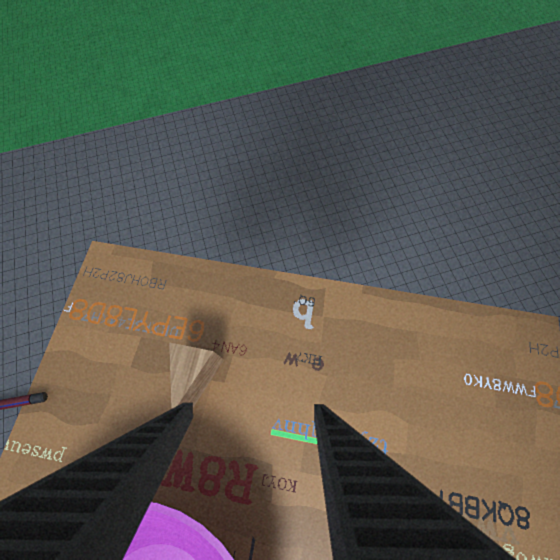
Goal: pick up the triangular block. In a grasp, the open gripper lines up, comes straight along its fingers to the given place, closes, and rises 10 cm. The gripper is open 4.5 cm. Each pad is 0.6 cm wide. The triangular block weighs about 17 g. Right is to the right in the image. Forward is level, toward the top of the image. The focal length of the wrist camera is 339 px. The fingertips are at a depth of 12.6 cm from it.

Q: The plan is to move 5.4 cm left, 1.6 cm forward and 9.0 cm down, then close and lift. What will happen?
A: The fingers miss it, and close on air.

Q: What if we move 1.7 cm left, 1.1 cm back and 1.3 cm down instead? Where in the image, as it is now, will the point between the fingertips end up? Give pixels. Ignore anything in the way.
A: (213, 439)

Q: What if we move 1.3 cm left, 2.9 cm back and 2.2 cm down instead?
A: (223, 488)
